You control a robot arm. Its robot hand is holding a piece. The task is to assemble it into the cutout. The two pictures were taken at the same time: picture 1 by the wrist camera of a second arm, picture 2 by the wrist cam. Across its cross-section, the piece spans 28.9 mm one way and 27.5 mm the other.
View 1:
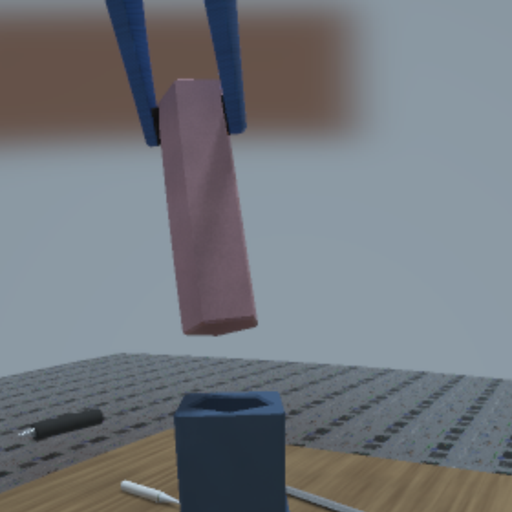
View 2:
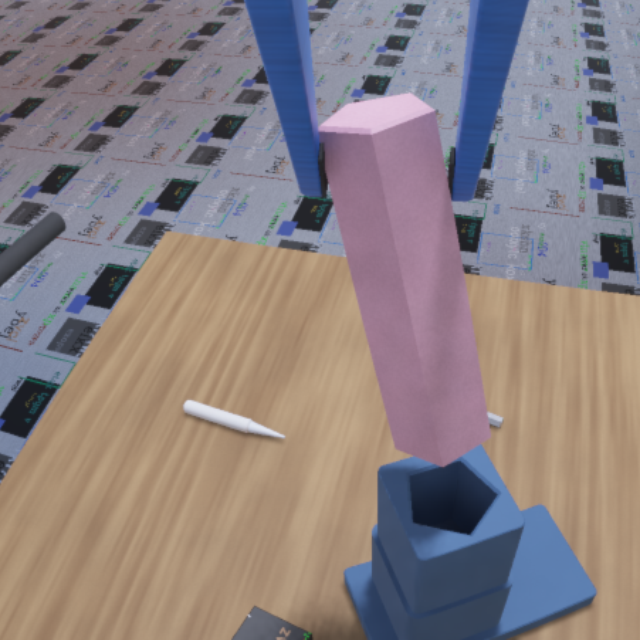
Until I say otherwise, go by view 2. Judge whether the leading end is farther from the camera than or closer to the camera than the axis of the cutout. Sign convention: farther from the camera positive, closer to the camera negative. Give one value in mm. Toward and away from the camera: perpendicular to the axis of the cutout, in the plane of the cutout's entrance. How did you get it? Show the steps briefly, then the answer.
View 2: leading end at (443, 435), cutout at (450, 495)
View 1: leading end at (223, 328), cutout at (230, 402)
Let g be the gap along the axis, d the offset away from view 2's camera, and s the offset to the right in view 2
s ≈ -4.5 mm
In view 2 it looks 17.9 mm out along the axis: 0.56 g + 0.83 d + 0.01 s = 17.9
In view 1 it looks 27.1 mm out along the axis: 0.98 g + 0.18 d - 0.11 s = 27.1
Solving: g = 26.5 mm, d = 3.8 mm
So: 3.8

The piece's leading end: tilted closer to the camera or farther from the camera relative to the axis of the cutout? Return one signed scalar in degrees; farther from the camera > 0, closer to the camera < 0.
-10

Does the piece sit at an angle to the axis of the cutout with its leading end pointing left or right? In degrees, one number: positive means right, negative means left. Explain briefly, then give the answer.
Leading end at (443, 435)
50 mm back along its center line: (414, 296)
If it were straight, that would be at (456, 316)
The difference has a component of 45.1 px left
At about 3.8 px/mm, that's 45.1 / 3.8 = 11.9 mm
Its rear end leans asin(11.9 / 50) = 14° that way, so its leading end points right
So: 14

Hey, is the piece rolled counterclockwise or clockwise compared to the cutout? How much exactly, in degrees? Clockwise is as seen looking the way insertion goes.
clockwise, 23 degrees

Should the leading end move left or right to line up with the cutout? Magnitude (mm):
right, 4.5 mm
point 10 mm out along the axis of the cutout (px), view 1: (229, 375)
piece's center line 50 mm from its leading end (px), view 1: (206, 204)
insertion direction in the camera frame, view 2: [-0.02, 0.82, 0.58]
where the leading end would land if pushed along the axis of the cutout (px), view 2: (437, 484)
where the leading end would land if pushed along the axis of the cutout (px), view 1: (225, 399)
